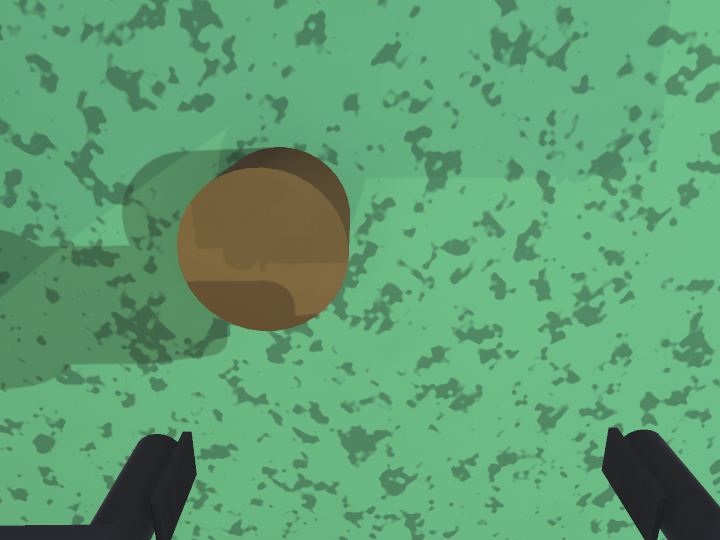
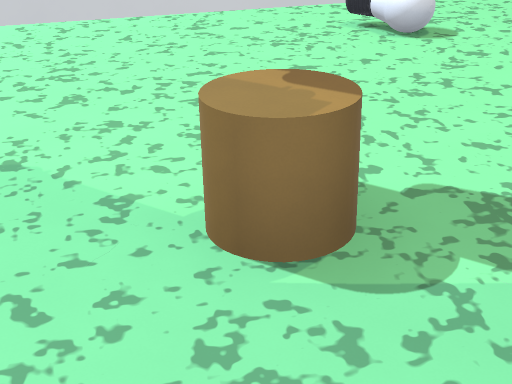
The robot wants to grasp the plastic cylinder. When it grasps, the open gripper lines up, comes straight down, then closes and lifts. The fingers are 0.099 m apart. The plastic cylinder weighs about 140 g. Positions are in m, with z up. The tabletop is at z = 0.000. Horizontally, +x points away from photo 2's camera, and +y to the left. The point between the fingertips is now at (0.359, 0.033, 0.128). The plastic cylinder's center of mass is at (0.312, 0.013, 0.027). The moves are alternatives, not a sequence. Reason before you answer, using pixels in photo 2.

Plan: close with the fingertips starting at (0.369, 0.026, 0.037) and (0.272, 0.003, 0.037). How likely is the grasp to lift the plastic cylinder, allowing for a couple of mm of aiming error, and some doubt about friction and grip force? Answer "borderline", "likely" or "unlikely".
Open fingertips: (246, 91) and (314, 178)
Their height above the table: 0.037 m
Way in: clear.
The fingers overlap it by 0.017 m from their tips.
Width at the pads: 0.059 m
Once gripped, the pads press on it head-on.
Weight: about 140 g
Center of mass: (280, 160), 0.000 m horizontally from the middle of where it's gripped
The pads can hold that.
Answer: likely

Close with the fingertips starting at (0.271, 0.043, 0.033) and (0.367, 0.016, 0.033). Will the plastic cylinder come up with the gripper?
Open fingertips: (193, 195) and (271, 102)
Their height above the table: 0.033 m
Way in: clear.
The fingers overlap it by 0.022 m from their tips.
Width at the pads: 0.054 m
Once gripped, the pads press on it about 20° from head-on.
Weight: about 140 g
Center of mass: (280, 160), 0.017 m horizontally from the middle of where it's gripped
The pads can hold that.
Answer: Yes.

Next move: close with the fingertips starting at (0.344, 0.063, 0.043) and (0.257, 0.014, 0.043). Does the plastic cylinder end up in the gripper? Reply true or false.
Open fingertips: (156, 97) and (281, 182)
Their height above the table: 0.043 m
Way in: clear.
The fingers overlap it by 0.012 m from their tips.
They meet a corner or a slope.
That's too steep for friction to hold.
Answer: false

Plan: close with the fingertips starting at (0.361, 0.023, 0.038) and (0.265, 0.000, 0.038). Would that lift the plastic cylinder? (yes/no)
Open fingertips: (253, 94) and (326, 186)
Their height above the table: 0.038 m
Way in: clear.
The fingers overlap it by 0.017 m from their tips.
Width at the pads: 0.059 m
Once gripped, the pads press on it head-on.
Weight: about 140 g
Center of mass: (280, 160), 0.002 m horizontally from the middle of where it's gripped
The pads can hold that.
Answer: yes

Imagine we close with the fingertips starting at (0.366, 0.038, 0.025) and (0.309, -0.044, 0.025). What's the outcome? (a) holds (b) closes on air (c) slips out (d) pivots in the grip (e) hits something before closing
Open fingertips: (222, 121) and (430, 167)
Their height above the table: 0.025 m
Way in: clear.
The fingers overlap it by 0.030 m from their tips.
They meet a corner or a slope.
That's too steep for friction to hold.
Answer: c
